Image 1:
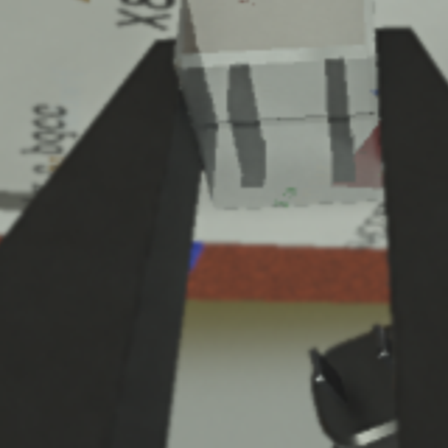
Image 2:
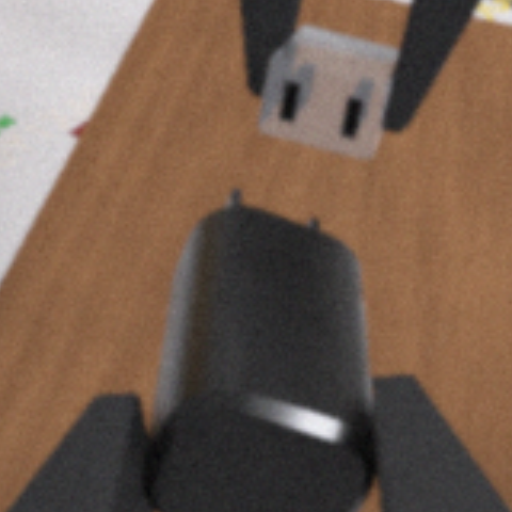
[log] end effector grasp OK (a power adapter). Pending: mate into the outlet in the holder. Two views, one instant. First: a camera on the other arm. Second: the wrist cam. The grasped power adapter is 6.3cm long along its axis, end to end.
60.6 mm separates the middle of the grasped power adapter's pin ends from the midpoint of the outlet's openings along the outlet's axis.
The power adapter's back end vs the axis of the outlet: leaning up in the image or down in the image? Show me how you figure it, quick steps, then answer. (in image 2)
Tip at (269,219)
50 mm back along its center line: (262,415)
If it were straight, that would be at (174,365)
The difference has a component of 50.6 px down in the image
At about 7.38 px/mm, that's 50.6 / 7.38 = 6.9 mm
Its back end leans asin(6.9 / 50) = 8° that way, so its tip points up in the image
Answer: down
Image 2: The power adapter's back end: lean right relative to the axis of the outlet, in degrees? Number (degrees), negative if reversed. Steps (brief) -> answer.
Tip at (269,219)
50 mm back along its center line: (262,415)
If it were straight, that would be at (174,365)
The difference has a component of 81.0 px right
At about 8.13 px/mm, that's 81.0 / 8.13 = 10.0 mm
Its back end leans asin(10.0 / 50) = 12° that way, so its tip points left
Answer: 12
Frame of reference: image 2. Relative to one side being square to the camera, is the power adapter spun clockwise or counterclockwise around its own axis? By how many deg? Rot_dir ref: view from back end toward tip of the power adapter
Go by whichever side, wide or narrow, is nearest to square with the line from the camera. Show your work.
Across its tip, its midline runs from (226,203) to (312,235)
Square to the camera, that would run from (223,217) to (315,221)
So it's rolled about 20° clockwise
Answer: 20° clockwise
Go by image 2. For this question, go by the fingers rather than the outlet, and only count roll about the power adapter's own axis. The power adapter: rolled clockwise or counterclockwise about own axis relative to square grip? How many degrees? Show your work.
Across its tip, its midline runs from (226,203) to (312,235)
Square in the fingers, that would run from (223,222) to (315,216)
So it's rolled about 27° clockwise
Answer: 27° clockwise
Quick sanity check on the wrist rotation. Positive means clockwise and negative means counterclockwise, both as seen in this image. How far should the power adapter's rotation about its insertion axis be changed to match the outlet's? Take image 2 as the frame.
-13°
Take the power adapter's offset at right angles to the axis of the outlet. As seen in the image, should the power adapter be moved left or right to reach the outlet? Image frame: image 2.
Left
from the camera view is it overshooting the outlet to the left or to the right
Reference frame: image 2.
to the right
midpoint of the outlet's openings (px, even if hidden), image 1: (298,161)
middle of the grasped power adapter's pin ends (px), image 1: (346,351)
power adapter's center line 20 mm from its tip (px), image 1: (374,384)
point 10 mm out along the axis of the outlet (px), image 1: (304,200)
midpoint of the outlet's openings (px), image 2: (320,110)
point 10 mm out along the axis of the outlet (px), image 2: (310,124)
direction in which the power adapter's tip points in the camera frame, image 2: [-0.06, -0.60, 0.79]
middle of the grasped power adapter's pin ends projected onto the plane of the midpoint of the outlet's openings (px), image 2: (338,113)
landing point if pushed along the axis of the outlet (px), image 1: (323,160)
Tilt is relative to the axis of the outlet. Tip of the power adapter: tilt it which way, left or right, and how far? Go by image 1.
13° to the right
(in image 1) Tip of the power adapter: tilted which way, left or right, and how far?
13° to the left
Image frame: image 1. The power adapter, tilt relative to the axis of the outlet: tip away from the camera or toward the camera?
toward
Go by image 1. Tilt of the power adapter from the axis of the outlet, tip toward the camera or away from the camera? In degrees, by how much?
4° toward
